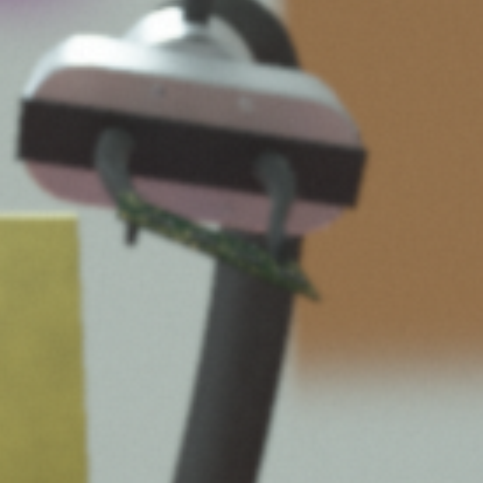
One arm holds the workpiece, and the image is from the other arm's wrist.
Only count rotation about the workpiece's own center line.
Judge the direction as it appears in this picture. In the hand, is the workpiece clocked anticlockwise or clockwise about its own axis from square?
clockwise
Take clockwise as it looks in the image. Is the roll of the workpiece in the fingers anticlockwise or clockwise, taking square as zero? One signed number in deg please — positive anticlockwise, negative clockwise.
-15
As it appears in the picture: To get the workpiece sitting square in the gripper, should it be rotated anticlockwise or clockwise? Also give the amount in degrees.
15° anticlockwise
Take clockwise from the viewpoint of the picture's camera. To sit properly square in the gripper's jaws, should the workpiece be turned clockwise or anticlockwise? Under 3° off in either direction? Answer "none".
anticlockwise
